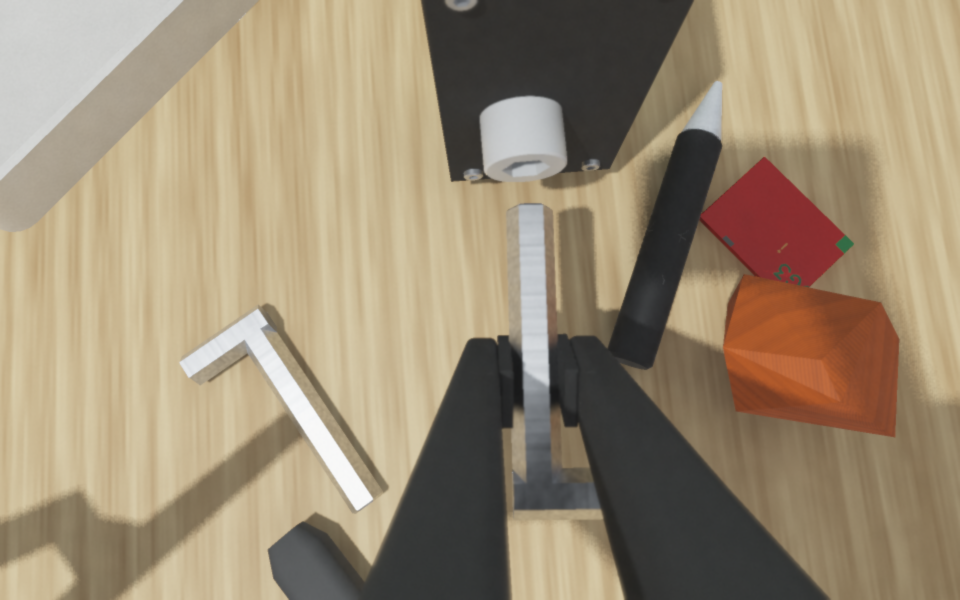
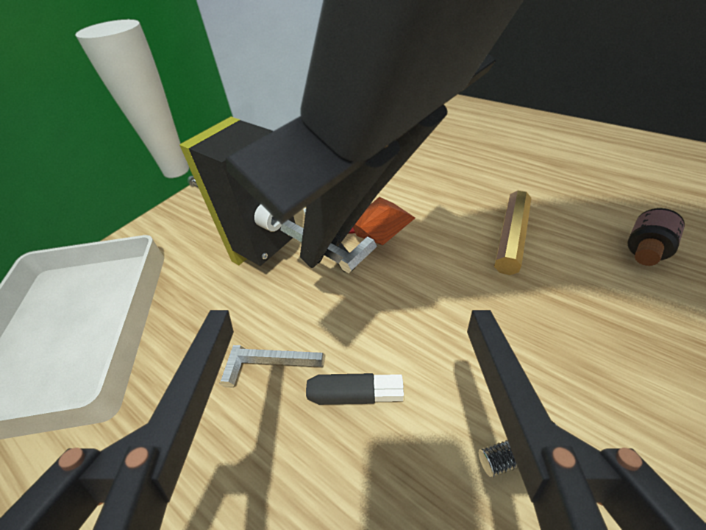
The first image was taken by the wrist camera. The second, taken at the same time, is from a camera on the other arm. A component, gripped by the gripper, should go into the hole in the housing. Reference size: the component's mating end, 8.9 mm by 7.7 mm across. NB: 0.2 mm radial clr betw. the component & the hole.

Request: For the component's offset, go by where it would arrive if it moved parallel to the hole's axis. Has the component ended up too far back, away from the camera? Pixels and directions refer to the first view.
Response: Yes

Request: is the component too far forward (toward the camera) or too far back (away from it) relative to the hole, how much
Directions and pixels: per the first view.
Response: too far back, 1.6 mm

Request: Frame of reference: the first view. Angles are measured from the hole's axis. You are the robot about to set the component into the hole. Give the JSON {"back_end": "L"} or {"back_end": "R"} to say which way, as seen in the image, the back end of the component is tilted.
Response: {"back_end": "L"}

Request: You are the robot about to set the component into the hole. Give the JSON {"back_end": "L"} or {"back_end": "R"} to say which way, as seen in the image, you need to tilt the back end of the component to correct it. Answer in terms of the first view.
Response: {"back_end": "R"}
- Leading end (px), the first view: (529, 208)
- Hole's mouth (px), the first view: (525, 168)
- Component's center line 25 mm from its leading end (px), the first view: (533, 340)
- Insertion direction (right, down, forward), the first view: [-0.08, -0.98, 0.16]
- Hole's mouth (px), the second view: (275, 220)
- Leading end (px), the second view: (285, 225)
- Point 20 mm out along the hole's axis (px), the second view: (299, 231)
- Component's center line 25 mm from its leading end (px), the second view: (314, 242)
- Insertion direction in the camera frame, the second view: [-0.80, -0.39, 0.45]
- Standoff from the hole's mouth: 7.3 mm
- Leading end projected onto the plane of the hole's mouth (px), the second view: (276, 221)
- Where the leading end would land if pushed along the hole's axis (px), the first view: (526, 171)
